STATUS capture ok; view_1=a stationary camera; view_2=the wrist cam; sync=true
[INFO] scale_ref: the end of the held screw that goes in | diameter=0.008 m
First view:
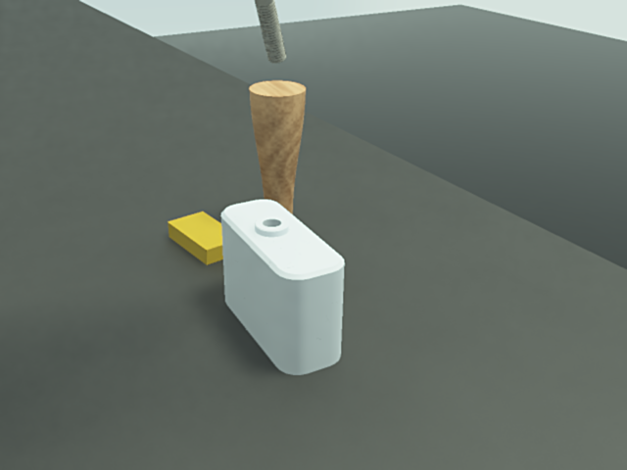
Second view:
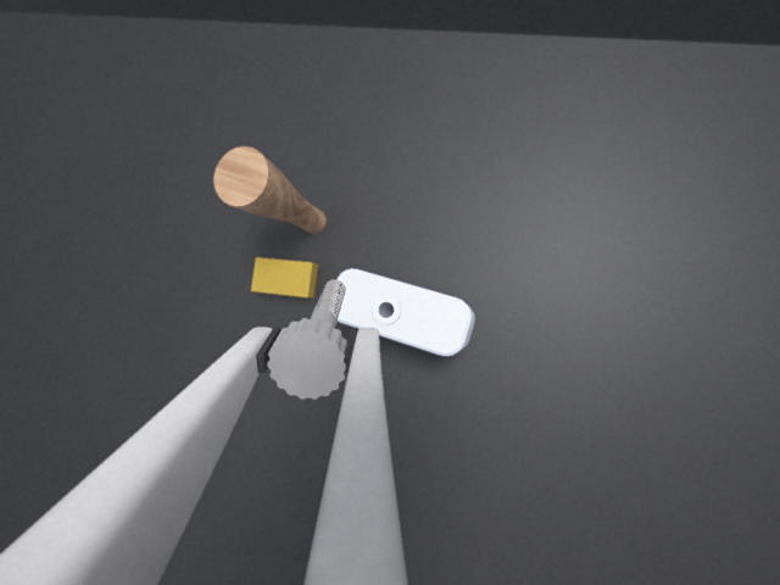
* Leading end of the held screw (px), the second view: (335,289)
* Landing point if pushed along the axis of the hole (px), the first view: (278,220)
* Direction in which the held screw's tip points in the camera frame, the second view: [0.00, -0.34, 0.94]
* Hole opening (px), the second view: (386,309)
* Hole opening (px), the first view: (271,223)
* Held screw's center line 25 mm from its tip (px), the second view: (325,316)
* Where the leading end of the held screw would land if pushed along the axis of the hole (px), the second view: (386,302)
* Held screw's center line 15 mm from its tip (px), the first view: (270,28)
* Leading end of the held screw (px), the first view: (277,57)
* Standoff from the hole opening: 75.5 mm
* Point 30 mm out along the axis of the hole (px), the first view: (271,162)
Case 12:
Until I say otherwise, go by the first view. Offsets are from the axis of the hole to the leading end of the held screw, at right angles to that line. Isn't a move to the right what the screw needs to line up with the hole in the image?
No
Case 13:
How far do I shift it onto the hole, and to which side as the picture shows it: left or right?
3.1 mm to the left
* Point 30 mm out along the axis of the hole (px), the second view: (370,307)
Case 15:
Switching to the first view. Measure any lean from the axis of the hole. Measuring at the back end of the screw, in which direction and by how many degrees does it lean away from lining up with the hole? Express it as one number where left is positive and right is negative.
+9.5°
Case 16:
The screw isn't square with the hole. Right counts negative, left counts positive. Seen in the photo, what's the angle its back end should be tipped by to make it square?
-9.5°
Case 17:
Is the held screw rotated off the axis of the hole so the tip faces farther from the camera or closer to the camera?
Farther
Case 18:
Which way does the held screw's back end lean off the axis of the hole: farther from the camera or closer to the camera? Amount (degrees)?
26.9° closer
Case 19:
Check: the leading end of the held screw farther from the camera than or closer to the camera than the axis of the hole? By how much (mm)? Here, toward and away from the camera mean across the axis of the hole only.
2.8 mm farther
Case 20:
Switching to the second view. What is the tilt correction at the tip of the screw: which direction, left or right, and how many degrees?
Right, 12.5°
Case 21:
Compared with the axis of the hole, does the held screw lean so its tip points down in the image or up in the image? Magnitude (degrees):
25.1° up
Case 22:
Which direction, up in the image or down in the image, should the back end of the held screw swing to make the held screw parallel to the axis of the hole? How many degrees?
25.1° up
